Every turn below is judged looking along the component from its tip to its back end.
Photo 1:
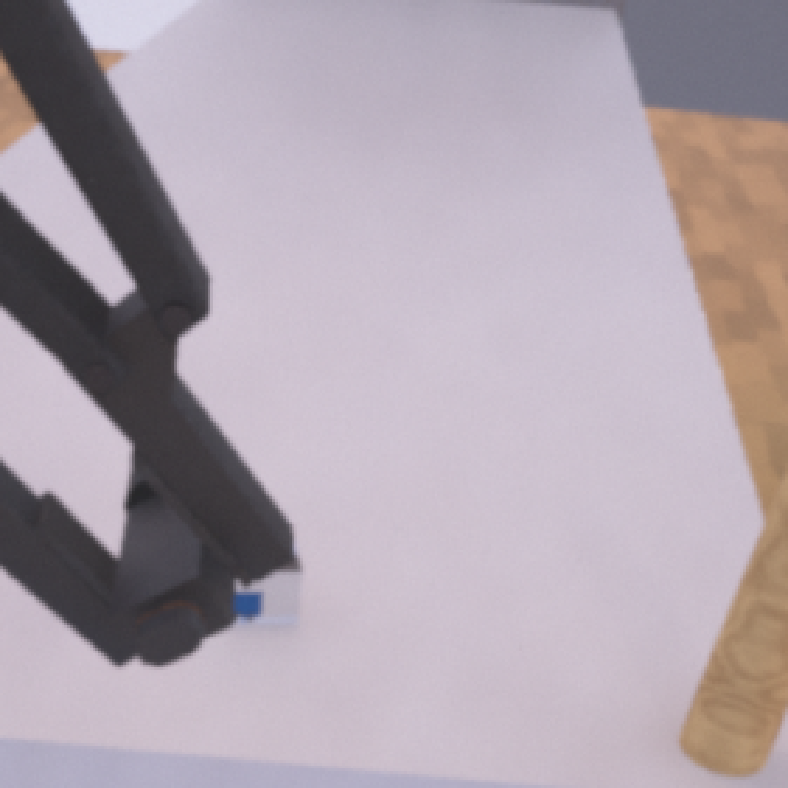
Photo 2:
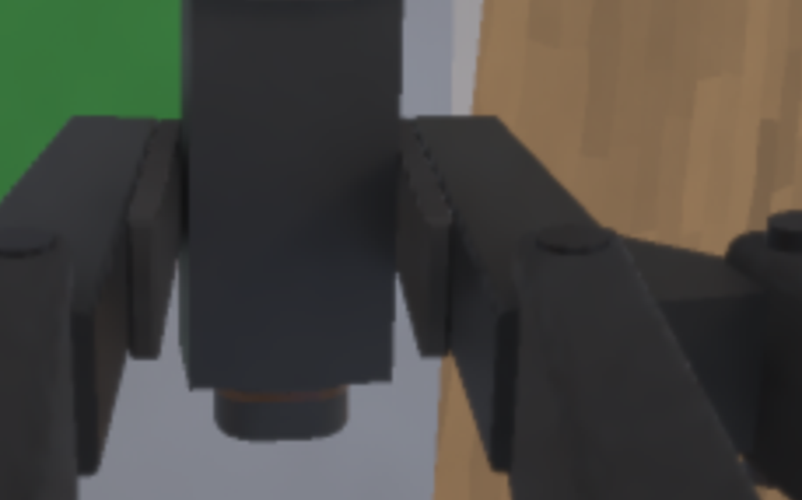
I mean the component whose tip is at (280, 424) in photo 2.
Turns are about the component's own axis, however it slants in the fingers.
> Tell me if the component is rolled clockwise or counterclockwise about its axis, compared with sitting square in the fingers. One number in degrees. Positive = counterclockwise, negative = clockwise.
-8

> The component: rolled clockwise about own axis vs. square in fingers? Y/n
yes
